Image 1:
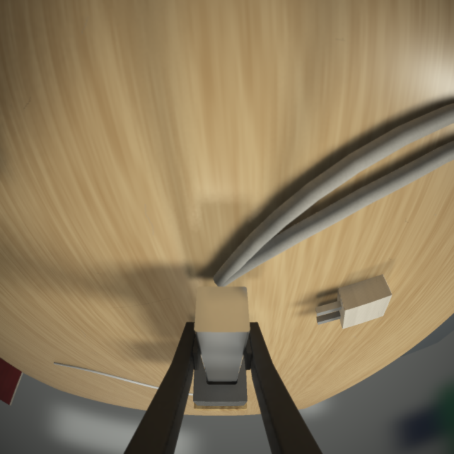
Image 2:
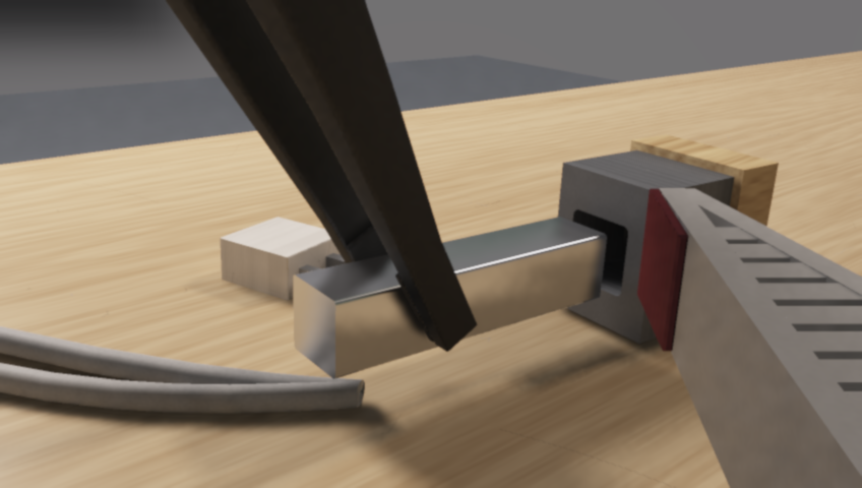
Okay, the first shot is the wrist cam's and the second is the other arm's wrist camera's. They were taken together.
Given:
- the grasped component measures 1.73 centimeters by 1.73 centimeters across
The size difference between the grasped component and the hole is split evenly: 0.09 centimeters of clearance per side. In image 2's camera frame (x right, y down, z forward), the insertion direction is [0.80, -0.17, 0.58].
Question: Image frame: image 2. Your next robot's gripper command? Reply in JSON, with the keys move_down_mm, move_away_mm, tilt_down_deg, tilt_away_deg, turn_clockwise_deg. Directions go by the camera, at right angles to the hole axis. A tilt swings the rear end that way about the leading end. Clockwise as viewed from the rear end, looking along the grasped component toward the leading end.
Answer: {"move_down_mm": 0.1, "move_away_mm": -0.2, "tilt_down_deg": 0, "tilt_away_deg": 0, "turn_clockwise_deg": 0}

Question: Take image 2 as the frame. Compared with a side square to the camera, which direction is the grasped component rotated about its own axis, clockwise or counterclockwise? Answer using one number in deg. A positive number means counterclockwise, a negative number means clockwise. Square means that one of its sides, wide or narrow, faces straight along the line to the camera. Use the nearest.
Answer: -29

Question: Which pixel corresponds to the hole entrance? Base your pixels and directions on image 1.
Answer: (221, 370)

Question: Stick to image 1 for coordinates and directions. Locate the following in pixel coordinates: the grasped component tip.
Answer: (222, 368)

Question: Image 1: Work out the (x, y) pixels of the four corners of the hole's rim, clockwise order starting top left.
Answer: (206, 356), (236, 356), (237, 384), (206, 384)

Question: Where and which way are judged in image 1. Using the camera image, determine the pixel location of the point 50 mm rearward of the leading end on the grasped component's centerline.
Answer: (222, 338)

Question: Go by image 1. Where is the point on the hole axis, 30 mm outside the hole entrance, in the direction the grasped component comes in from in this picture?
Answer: (221, 357)

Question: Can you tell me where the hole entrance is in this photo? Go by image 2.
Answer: (596, 252)

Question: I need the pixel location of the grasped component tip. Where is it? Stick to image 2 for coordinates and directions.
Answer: (578, 256)

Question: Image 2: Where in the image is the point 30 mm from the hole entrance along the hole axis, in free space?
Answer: (511, 274)

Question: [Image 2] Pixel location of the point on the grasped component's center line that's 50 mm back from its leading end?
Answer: (422, 297)

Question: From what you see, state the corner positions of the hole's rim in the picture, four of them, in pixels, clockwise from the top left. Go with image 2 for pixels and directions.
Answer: (574, 207), (629, 228), (620, 298), (567, 274)

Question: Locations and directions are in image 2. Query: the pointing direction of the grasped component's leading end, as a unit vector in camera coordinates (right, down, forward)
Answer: [0.80, -0.18, 0.58]

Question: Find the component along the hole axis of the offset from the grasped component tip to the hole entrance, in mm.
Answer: 6.8 mm

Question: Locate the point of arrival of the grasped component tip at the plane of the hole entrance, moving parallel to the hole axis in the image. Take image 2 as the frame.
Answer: (596, 252)

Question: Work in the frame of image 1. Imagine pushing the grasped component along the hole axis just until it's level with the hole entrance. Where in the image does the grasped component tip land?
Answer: (222, 370)
